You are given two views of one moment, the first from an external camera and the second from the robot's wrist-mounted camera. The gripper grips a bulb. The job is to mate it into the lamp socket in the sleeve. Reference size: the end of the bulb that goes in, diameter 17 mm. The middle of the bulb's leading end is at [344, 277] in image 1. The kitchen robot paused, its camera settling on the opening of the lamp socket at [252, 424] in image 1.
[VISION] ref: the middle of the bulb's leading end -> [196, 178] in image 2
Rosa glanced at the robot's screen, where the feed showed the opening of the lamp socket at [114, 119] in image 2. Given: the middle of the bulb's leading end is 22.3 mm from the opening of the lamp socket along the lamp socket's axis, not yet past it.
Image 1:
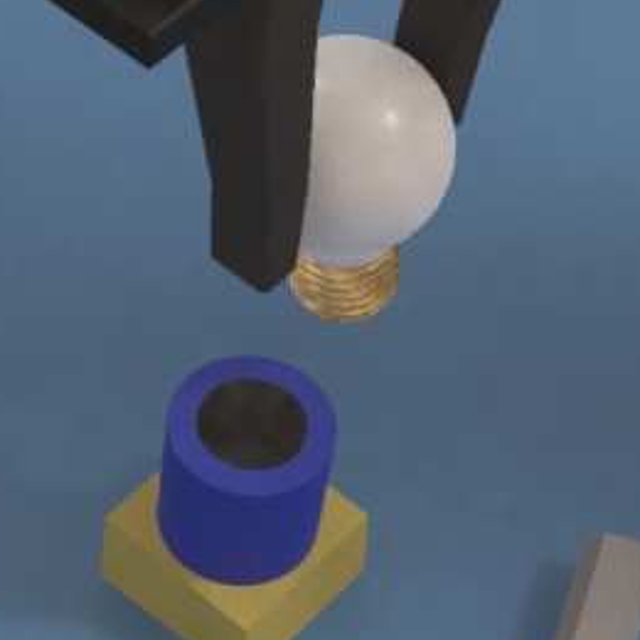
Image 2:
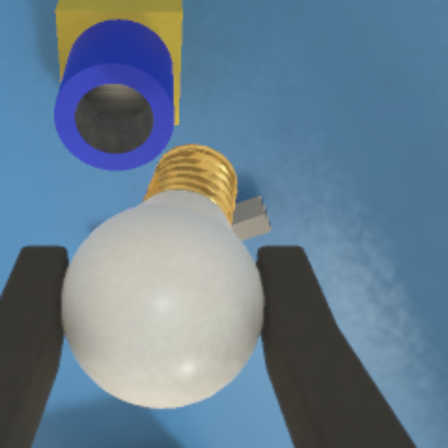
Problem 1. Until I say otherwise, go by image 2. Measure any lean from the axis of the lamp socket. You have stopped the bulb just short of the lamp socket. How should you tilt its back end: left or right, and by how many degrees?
Right, 11°
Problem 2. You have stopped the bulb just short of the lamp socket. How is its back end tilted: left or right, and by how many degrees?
Left, 11°
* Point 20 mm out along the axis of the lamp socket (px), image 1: [263, 347]
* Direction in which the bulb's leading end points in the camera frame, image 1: [0.04, 0.50, 0.86]
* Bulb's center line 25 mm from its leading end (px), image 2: [174, 258]
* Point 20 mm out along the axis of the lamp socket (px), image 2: [108, 167]
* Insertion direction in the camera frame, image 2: [0.00, -0.59, 0.81]
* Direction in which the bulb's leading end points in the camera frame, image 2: [0.18, -0.58, 0.80]
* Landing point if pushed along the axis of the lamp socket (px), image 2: [192, 124]
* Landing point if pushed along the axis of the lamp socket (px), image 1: [328, 364]
